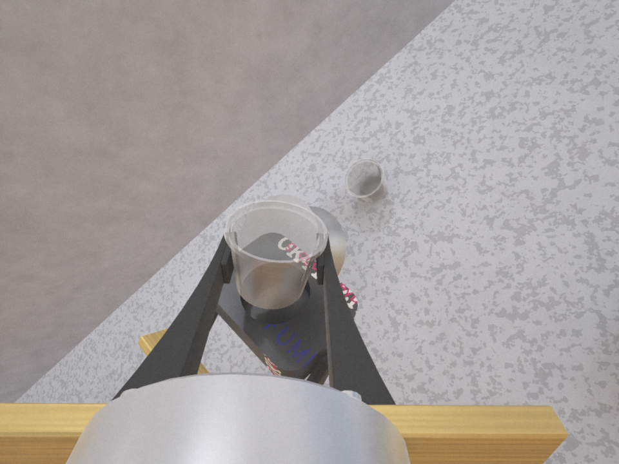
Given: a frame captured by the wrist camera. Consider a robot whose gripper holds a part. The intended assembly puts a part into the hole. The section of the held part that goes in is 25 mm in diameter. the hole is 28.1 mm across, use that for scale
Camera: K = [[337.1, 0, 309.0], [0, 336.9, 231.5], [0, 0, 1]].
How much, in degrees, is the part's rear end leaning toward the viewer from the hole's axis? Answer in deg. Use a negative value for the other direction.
-13
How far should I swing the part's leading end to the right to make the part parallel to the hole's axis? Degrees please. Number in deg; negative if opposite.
10
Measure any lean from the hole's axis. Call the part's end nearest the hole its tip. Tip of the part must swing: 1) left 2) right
2
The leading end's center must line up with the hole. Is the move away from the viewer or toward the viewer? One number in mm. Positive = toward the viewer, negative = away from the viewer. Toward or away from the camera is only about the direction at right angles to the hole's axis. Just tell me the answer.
-2.3
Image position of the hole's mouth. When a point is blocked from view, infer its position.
[275, 291]
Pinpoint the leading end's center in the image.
[270, 283]
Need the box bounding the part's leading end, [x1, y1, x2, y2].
[236, 260, 303, 309]
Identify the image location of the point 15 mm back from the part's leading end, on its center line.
[274, 252]
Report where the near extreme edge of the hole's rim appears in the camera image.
[279, 323]
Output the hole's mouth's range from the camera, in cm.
13.9 cm
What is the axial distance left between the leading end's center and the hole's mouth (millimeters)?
10.5
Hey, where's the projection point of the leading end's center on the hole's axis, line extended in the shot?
[273, 277]
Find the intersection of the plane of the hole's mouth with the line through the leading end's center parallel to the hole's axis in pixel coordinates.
[272, 296]
